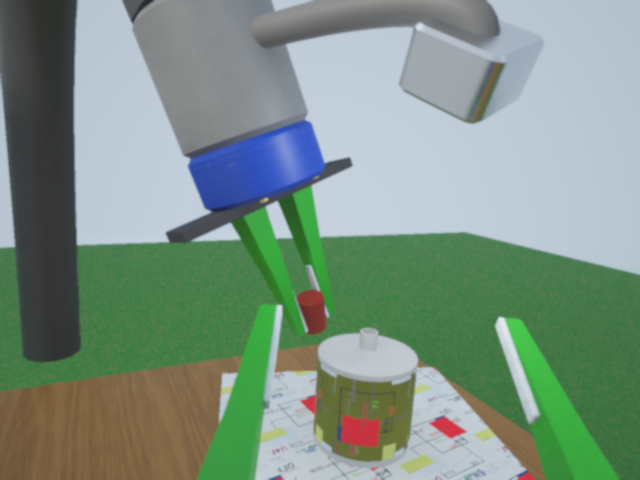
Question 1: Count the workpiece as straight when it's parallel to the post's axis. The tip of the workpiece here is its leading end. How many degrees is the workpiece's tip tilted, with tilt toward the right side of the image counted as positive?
7°
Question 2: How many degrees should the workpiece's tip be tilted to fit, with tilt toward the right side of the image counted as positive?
-7°
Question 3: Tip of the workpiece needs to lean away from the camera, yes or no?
No
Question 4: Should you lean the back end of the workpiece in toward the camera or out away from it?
away
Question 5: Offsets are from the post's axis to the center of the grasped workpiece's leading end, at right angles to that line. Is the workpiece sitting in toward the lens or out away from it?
in
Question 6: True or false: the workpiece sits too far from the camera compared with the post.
False
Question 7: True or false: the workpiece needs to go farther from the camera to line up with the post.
True
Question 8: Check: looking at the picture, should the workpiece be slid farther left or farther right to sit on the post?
Farther right
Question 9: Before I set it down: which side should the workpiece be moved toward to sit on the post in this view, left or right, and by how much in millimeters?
Right, 33 millimeters
